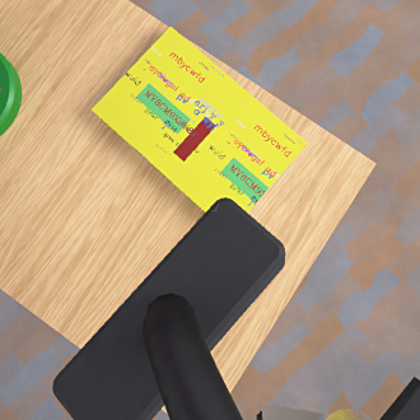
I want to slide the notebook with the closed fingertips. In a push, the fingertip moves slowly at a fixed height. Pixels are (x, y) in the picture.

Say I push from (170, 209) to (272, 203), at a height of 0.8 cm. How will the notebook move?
It slides, and turns counterclockwise by about 25° (seen from above).
